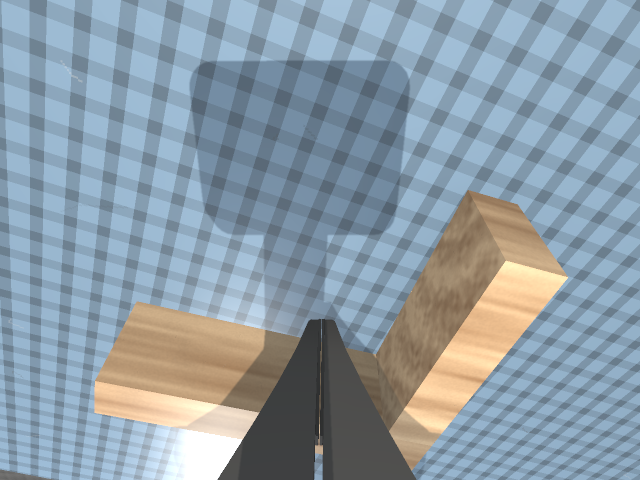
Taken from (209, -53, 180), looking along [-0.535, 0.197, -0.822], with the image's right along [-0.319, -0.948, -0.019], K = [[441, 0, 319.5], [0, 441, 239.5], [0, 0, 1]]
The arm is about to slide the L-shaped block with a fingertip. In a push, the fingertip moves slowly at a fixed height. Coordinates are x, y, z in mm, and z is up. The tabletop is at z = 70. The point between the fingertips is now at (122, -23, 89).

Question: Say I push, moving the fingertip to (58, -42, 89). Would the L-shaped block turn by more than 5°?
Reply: Yes.

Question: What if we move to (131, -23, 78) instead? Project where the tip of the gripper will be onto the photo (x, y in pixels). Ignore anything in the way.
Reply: (312, 274)

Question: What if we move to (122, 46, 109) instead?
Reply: (90, 425)
